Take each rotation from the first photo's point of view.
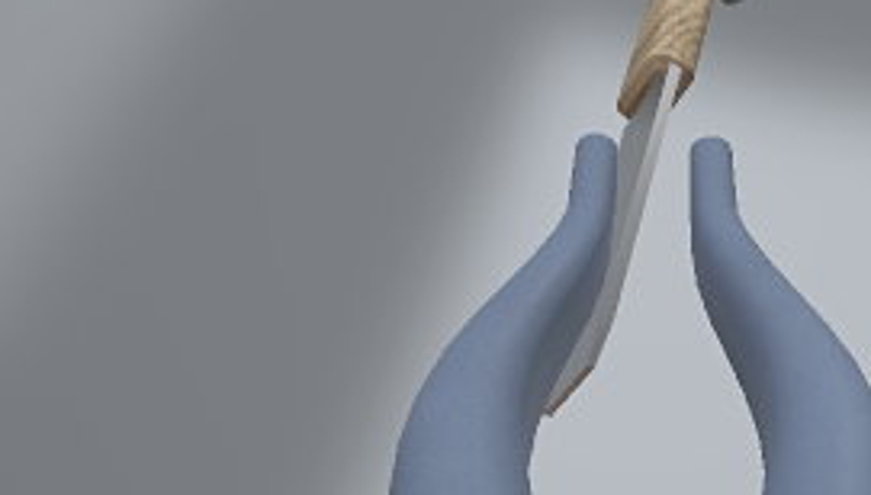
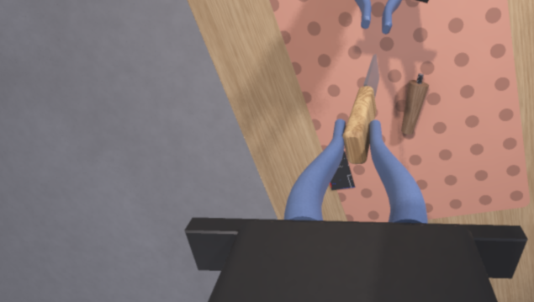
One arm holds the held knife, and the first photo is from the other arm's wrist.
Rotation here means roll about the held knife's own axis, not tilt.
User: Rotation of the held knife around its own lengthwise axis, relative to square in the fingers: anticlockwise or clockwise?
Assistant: clockwise

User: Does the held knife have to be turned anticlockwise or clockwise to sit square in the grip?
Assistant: anticlockwise

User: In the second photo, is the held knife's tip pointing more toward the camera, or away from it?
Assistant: away
